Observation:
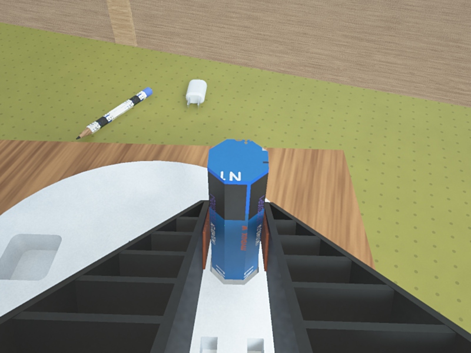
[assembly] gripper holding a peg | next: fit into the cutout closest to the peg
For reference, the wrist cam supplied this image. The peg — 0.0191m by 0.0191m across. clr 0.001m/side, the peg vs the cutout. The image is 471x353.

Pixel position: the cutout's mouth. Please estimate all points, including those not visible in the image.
(234, 262)

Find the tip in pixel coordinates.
(234, 259)

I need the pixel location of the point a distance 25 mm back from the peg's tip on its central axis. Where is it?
(236, 224)

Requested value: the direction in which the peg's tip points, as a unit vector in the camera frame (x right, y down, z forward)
[-0.02, 0.70, 0.72]

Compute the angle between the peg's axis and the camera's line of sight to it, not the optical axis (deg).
31.7

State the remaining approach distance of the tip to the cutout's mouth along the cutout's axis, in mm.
2.9 mm

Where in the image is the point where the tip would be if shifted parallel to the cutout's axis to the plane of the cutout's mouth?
(234, 263)

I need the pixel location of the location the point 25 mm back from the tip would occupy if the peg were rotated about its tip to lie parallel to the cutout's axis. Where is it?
(235, 224)

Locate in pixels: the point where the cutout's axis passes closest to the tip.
(234, 258)
